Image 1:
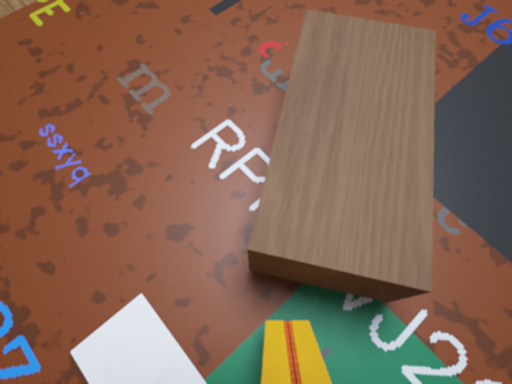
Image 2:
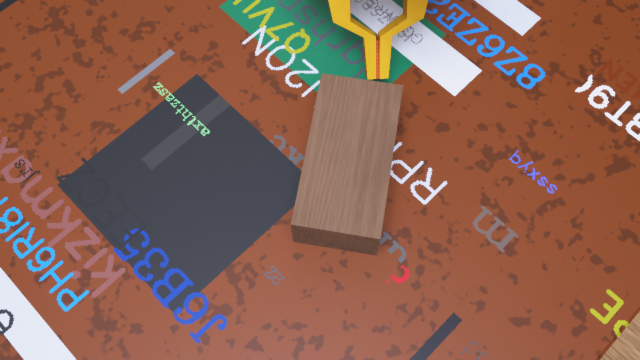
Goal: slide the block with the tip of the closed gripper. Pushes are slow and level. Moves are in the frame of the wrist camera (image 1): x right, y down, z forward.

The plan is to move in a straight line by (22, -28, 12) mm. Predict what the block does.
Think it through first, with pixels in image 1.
The push goes from (286, 337) to (349, 240).
In image 1, it goes mostly up.
The center of mass is at (344, 146). Projected to the push's height, it's at (339, 158).
The push's line passes right of the center of mass.
Pushing up, right of the center of mass, turns it counterclockwise.
Answer: It slides, and turns counterclockwise by about 10° (seen from above).

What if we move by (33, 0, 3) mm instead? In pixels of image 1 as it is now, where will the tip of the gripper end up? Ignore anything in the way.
(392, 333)

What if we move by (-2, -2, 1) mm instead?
(278, 329)
